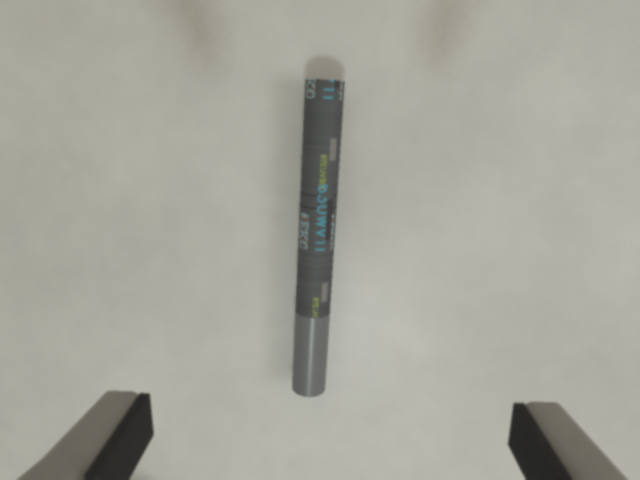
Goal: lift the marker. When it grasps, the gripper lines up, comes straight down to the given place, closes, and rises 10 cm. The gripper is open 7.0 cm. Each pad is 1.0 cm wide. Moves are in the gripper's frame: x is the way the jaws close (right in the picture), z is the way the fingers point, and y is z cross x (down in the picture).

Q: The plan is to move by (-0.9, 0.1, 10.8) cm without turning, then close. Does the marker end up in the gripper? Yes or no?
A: No

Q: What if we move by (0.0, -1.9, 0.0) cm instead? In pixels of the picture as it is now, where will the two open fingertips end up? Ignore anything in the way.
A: (144, 327) and (521, 335)

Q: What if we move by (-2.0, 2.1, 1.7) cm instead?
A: (104, 441) and (390, 449)

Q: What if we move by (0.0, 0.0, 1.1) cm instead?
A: (172, 382) and (490, 390)

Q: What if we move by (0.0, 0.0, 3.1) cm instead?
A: (196, 339) and (467, 345)

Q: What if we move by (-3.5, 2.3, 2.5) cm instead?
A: (65, 426) and (329, 433)

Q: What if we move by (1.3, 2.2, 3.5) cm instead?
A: (250, 403) and (501, 410)
